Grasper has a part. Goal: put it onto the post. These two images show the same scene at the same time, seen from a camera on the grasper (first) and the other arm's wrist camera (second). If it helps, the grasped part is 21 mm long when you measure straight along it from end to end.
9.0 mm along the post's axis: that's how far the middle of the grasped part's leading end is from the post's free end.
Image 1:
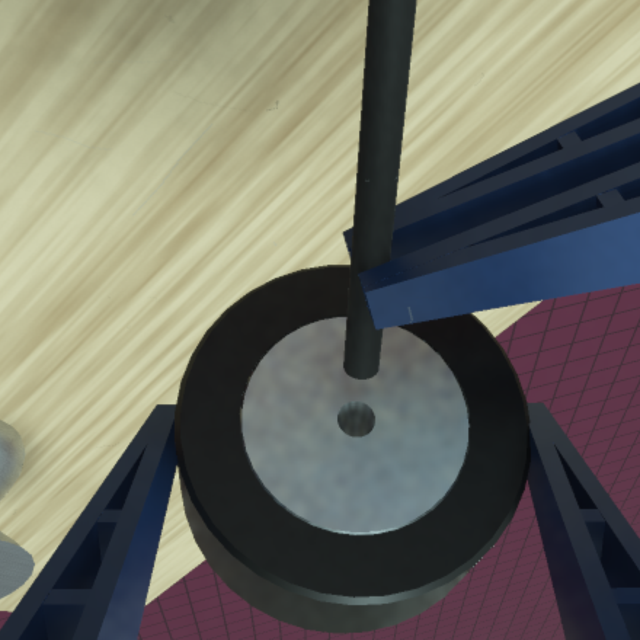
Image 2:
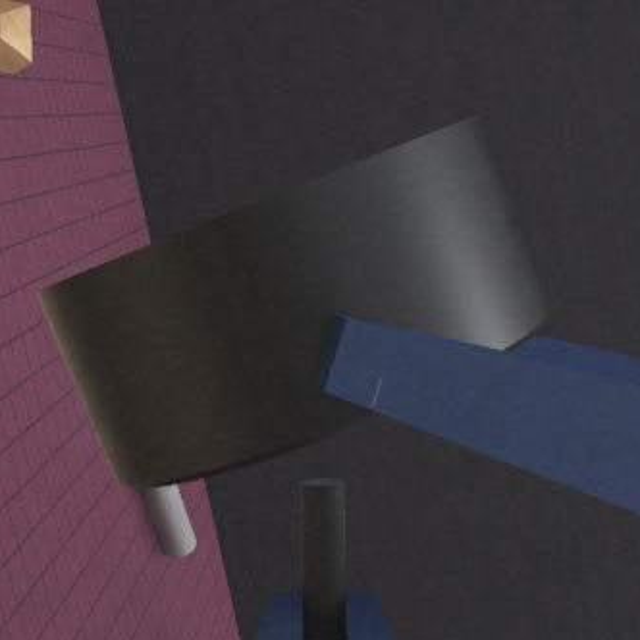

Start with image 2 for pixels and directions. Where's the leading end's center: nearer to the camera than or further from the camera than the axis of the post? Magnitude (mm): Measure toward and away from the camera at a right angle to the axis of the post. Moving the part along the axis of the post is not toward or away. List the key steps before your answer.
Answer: Image 2: leading end at [331, 397], post at [322, 482]
Image 1: leading end at [356, 419], post at [361, 366]
Let g be the gap along the axis, d the offset away from image 2's camera, and s the offset to the right in image 2
s ≈ 1.1 mm
In image 2 it looks 8.9 mm out along the axis: 0.98 g + 0.18 d = 8.9
In image 1 it looks 0.0 mm across the axis (right is positive): -0.95 d + 0.31 s = 0.0
Solving: g = 9.0 mm, d = 0.4 mm
Answer: 0.4 mm further
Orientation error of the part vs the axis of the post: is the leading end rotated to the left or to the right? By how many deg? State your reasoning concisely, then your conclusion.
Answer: Leading end at [331, 397]
20 mm back along its center line: [261, 217]
If it were straight, that would be at [328, 204]
The difference has a component of 67.7 px to the left
At about 9.72 px/mm, that's 67.7 / 9.72 = 7.0 mm
Its back end leans asin(7.0 / 20) = 20° that way, so its leading end points to the right
Answer: 20 degrees right
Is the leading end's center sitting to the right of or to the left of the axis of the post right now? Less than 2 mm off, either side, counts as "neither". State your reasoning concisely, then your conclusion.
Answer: Leading end at [331, 397], post at [322, 482]
Gap along the axis ≈ 9.0 mm
Pushed straight on, it lands at [332, 481]
Its miss has a component of 10.1 px to the right
Scale that way ≈ 9.41 px/mm
Offset = 10.1 / 9.41 = 1.1 mm
Answer: neither
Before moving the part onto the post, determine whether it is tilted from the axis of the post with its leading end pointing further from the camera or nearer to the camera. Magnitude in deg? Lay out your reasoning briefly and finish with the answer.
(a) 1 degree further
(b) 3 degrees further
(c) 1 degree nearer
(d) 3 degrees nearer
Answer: If it were straight, the part would be seen about 83° from end-on
It's seen about 82° from end-on
Its back end leans 83 - 82 = 1° nearer to the camera, so its leading end points further from the camera
Answer: a
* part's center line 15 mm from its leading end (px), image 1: [344, 455]
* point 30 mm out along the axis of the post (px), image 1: [349, 506]
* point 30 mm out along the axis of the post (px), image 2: [318, 194]
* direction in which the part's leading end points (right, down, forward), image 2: [0.36, 0.91, 0.18]
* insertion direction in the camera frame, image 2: [0.02, 0.99, 0.17]
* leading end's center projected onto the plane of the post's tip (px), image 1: [360, 373]
